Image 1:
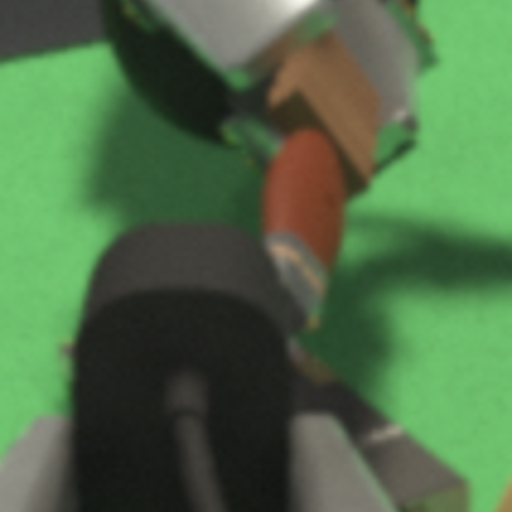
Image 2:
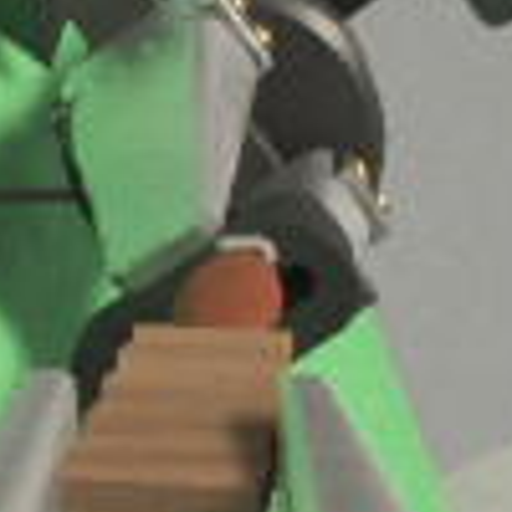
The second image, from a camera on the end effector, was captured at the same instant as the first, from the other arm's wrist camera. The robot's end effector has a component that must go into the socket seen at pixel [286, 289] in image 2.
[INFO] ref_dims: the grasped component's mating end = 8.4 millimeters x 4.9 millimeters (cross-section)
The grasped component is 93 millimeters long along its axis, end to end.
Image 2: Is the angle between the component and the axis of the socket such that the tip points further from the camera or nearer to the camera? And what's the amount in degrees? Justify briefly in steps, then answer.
Tip at (245, 249)
50 mm back along its center line: (211, 353)
If it were straight, that would be at (243, 400)
The difference has a component of 46.6 px nearer to the camera
At about 8.52 px/mm, that's 46.6 / 8.52 = 5.5 mm
Its back end leans asin(5.5 / 50) = 6° that way, so its tip points further from the camera
Final answer: 6 degrees further
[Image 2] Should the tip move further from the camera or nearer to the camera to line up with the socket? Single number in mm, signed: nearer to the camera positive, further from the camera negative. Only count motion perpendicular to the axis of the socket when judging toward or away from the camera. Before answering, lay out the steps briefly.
Image 2: tip at (245, 249), socket at (286, 289)
Image 1: tip at (283, 309), socket at (191, 312)
Let g be the gap along the axis, d the offset away from image 2's camera, and s the offset to the right in image 2
s ≈ -5.6 mm
In image 2 it looks -6.0 mm out along the axis: 0.35 g + 0.93 d + 0.04 s = -6.0
In image 1 it looks 0.9 mm out along the axis: 0.42 g - 0.56 d + 0.72 s = 0.9
Solving: g = 2.3 mm, d = -7.1 mm
Final answer: -7.1
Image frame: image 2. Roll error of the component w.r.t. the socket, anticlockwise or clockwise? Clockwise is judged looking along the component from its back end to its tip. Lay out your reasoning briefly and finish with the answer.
Across its tip, its midline runs from (223, 248) to (267, 250)
Matched to the socket, that would run from (227, 261) to (263, 237)
So it's rolled about 37° clockwise
Final answer: Clockwise
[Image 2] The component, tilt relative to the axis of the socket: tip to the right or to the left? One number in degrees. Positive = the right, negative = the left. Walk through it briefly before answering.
Tip at (245, 249)
50 mm back along its center line: (211, 353)
If it were straight, that would be at (243, 400)
The difference has a component of 30.2 px to the left
At about 9.31 px/mm, that's 30.2 / 9.31 = 3.2 mm
Its back end leans asin(3.2 / 50) = 4° that way, so its tip points to the right
Final answer: 4
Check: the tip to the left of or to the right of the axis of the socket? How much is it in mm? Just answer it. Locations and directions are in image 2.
5.6 mm left
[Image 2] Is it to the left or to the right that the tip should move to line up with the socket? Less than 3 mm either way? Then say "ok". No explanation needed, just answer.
Right
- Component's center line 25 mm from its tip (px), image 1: (303, 218)
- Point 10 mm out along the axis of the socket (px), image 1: (194, 272)
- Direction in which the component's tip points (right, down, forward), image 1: [-0.13, 0.42, -0.90]
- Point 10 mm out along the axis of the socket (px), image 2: (287, 315)
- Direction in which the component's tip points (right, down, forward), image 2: [0.07, -0.25, 0.97]
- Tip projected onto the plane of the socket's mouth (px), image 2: (245, 244)
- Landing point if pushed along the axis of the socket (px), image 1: (283, 319)
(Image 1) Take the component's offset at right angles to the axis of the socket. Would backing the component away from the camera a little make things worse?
Yes
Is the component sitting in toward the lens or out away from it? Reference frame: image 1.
out
